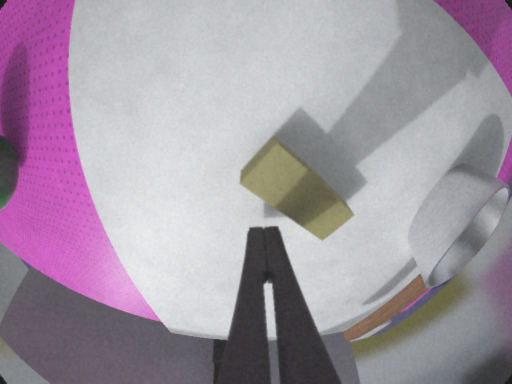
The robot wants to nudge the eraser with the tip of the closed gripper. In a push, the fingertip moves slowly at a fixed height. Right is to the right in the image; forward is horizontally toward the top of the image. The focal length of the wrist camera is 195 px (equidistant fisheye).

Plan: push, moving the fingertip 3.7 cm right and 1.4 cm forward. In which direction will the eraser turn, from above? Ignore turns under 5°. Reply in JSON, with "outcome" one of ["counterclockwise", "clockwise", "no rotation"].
{"outcome": "counterclockwise"}

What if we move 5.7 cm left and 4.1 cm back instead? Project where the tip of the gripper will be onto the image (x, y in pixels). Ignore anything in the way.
(183, 272)
